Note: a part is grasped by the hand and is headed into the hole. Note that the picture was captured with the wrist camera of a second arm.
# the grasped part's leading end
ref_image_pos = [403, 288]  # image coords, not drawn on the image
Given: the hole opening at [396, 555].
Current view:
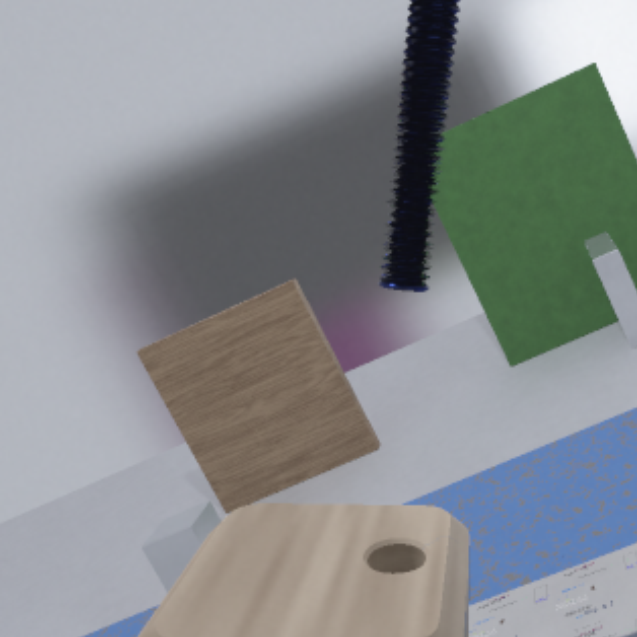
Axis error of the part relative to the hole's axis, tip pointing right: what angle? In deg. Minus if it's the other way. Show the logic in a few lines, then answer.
Tip at [403, 288]
20 mm back along its center line: [426, 78]
If it were straight, that would be at [402, 74]
The difference has a component of 24.2 px right
At about 10.8 px/mm, that's 24.2 / 10.8 = 2.2 mm
Its rear end leans asin(2.2 / 20) = 6° that way, so its tip points left
Answer: -6
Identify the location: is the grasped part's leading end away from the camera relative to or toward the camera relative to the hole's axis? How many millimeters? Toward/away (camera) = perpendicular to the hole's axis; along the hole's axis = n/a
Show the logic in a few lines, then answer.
Tip at [403, 288], hole at [396, 555]
Gap along the axis ≈ 28.9 mm
Pushed straight in, it lands at [404, 572]
Its miss has a component of 17.4 px toward the camera
Scale that way ≈ 5.3 px/mm
Offset = 17.4 / 5.3 = 3.3 mm
Answer: 3.3 mm toward
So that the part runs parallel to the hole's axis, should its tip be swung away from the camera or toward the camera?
Away
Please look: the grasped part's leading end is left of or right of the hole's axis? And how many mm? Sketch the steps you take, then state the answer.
Tip at [403, 288], hole at [396, 555]
Gap along the axis ≈ 28.9 mm
Pushed straight in, it lands at [404, 572]
Its miss has a component of 7.6 px right
Scale that way ≈ 9.87 px/mm
Offset = 7.6 / 9.87 = 0.8 mm
Answer: 0.8 mm right
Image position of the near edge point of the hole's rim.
[396, 571]
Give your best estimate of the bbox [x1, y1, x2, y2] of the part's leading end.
[378, 285, 428, 292]
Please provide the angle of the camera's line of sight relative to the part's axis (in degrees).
84
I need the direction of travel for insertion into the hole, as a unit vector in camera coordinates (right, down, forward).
[-0.01, 0.99, 0.14]
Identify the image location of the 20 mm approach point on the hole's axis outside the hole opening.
[395, 369]
